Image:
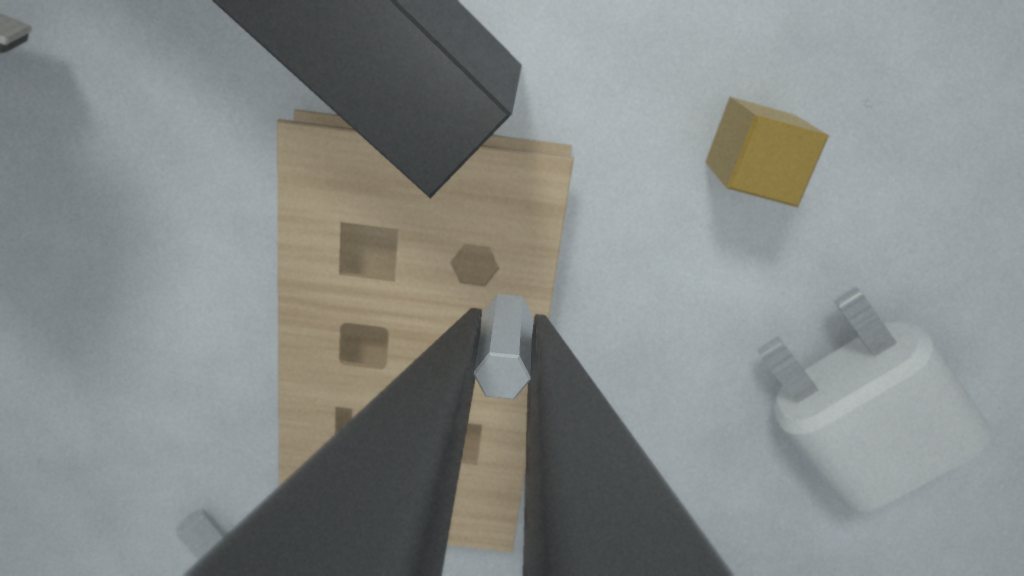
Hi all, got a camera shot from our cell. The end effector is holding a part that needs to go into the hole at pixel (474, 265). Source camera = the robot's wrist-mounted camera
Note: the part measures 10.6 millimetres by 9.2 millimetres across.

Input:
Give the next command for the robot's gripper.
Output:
Move the part 9.2 mm to the left. Then slide it straight in.
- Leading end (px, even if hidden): (508, 314)
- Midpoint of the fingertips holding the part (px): (505, 342)
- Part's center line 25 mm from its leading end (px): (502, 374)
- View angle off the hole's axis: 22.6 degrees
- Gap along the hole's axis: 24.3 mm
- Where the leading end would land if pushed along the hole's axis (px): (512, 270)
